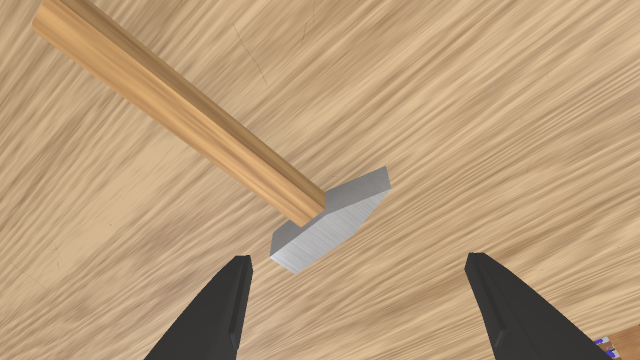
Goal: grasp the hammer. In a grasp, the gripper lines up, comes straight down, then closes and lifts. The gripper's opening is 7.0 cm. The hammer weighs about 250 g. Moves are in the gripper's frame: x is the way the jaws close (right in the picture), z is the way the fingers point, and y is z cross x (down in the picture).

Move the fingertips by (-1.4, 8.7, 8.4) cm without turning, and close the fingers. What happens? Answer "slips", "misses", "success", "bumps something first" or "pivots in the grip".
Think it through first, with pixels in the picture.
Open fingertips: (266, 257) and (376, 256)
Their height above the table: 0.7 cm
Way in: clear.
The fingers overlap it by 1.4 cm from their tips.
They meet a corner or a slope.
That's too steep for friction to hold.
Answer: slips

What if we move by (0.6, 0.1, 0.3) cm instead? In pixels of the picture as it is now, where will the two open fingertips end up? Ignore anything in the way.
(271, 259) and (481, 256)

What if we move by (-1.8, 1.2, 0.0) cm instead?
(205, 287) and (407, 284)

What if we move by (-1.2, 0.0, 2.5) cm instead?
(229, 213) and (412, 210)
